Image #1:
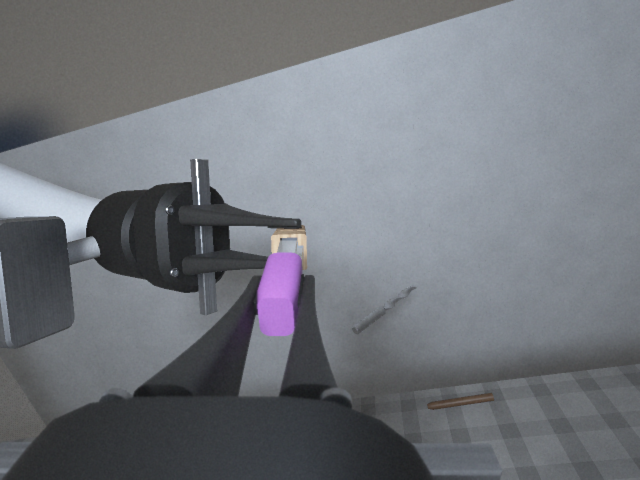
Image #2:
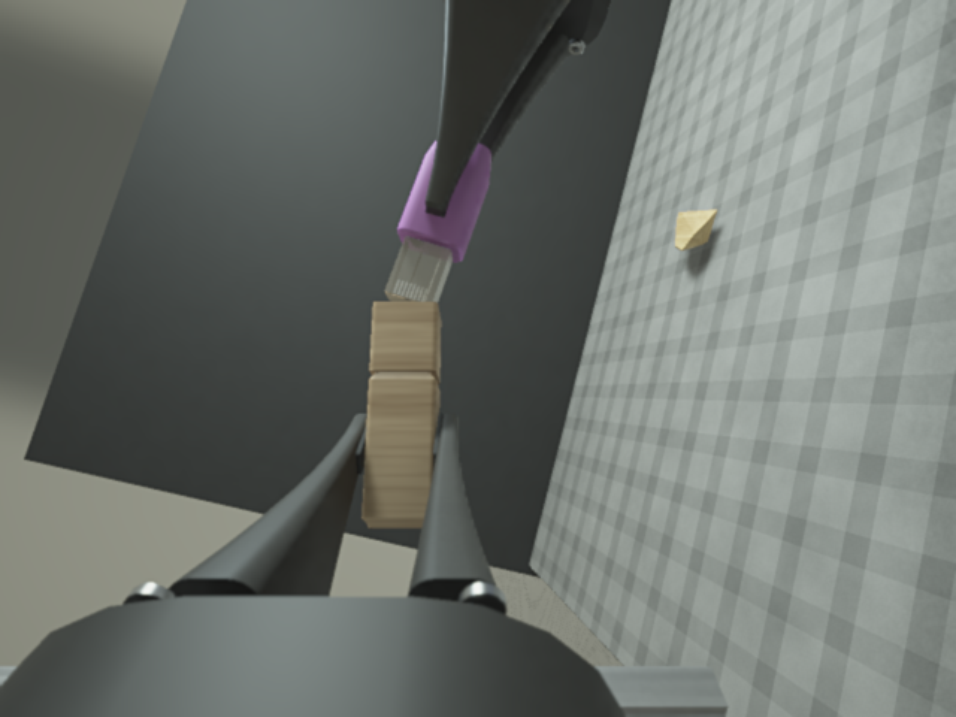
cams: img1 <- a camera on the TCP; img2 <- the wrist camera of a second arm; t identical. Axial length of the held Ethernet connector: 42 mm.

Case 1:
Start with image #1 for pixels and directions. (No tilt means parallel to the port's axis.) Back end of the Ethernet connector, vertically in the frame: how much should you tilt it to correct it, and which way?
18°, up

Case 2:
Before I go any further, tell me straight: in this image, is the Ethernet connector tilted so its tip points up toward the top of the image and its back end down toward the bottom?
Yes

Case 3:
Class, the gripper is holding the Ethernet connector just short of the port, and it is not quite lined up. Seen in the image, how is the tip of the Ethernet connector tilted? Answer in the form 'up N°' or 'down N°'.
up 18°

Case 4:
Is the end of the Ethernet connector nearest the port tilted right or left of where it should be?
right
